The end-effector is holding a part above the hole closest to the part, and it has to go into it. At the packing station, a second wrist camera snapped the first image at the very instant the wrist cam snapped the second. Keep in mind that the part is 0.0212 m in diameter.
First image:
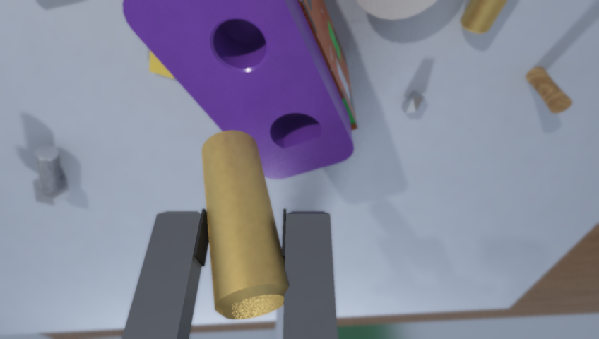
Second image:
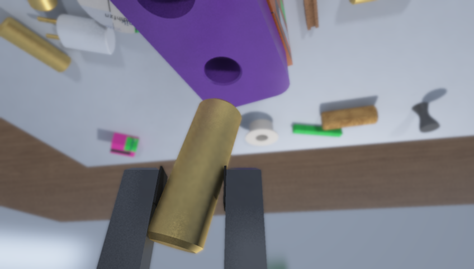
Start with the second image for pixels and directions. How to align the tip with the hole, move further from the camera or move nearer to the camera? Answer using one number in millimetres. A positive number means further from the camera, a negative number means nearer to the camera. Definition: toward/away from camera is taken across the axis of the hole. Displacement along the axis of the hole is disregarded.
18
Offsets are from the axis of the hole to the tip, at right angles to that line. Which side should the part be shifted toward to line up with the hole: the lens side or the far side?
the far side
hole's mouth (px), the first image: [239, 46]
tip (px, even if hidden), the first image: [229, 147]
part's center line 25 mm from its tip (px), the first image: [237, 198]
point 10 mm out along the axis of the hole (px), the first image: [236, 59]
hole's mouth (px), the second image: [222, 72]
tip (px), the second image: [221, 110]
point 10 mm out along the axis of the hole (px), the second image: [221, 84]
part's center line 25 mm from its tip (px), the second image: [204, 156]
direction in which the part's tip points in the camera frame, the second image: [0.25, -0.83, 0.50]
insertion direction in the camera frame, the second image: [0.00, -0.86, 0.51]
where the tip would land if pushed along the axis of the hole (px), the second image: [223, 48]
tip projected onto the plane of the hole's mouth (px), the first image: [241, 82]
